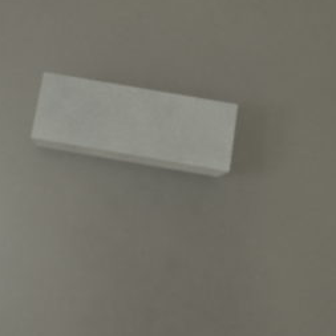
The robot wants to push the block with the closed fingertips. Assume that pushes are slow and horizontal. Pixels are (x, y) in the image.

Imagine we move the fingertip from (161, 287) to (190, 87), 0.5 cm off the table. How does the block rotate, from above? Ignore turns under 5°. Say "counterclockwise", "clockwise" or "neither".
counterclockwise
